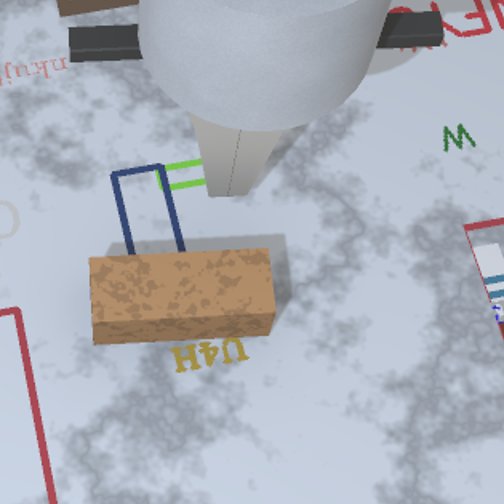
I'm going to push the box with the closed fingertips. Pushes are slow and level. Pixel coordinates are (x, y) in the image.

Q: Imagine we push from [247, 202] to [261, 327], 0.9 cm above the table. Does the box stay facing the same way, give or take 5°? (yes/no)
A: no
